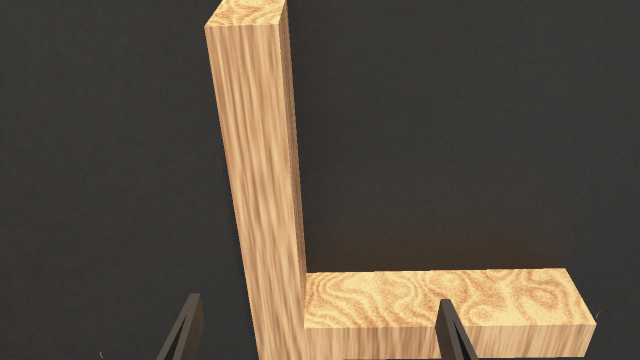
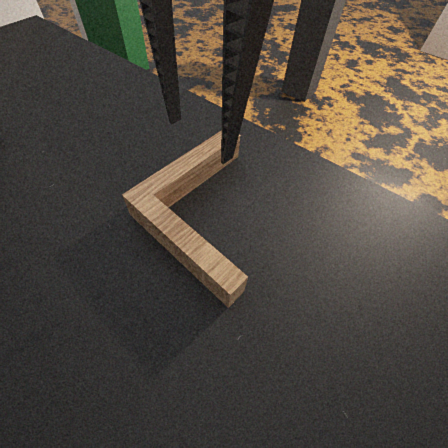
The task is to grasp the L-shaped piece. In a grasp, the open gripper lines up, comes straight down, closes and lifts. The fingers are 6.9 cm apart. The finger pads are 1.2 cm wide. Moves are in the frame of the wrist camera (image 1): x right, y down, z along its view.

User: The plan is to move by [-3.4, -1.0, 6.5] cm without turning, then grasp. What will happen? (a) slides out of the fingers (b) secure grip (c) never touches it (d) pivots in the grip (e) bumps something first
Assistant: b

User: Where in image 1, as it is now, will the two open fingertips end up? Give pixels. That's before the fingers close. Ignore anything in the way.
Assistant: [157, 246] and [320, 249]
